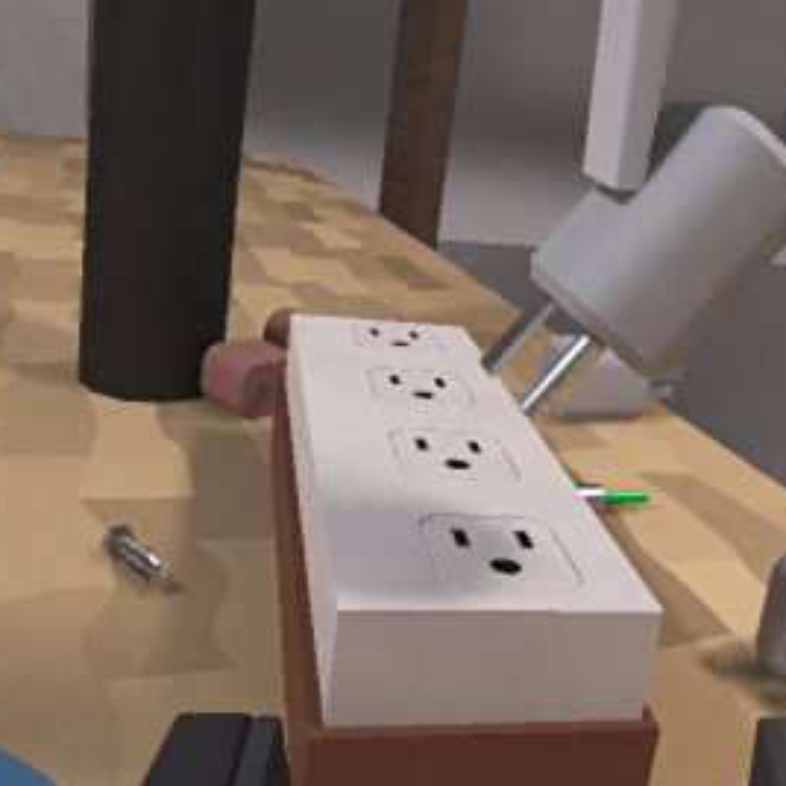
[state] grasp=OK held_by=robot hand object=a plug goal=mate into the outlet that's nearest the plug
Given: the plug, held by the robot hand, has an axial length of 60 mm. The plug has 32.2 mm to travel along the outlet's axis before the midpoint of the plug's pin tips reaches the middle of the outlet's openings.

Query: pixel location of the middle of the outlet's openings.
(498, 551)
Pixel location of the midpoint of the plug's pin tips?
(516, 401)
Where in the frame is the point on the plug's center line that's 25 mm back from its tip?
(613, 295)
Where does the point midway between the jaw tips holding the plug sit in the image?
(707, 192)
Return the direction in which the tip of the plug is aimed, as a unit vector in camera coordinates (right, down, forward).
[-0.67, 0.74, 0.07]
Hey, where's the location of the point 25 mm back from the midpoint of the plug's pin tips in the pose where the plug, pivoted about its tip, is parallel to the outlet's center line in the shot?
(538, 262)
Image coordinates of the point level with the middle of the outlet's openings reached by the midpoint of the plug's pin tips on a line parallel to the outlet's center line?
(490, 566)
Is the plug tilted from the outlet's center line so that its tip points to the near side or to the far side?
Near side
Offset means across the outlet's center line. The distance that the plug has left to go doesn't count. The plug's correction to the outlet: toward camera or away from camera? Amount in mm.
Away from camera, 6.7 mm.
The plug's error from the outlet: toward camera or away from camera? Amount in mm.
Toward camera, 6.7 mm.
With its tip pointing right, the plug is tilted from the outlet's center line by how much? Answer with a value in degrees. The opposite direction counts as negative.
-33
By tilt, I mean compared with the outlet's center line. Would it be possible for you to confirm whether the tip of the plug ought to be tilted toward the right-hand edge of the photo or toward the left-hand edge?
It ought to be tilted toward the right-hand edge.
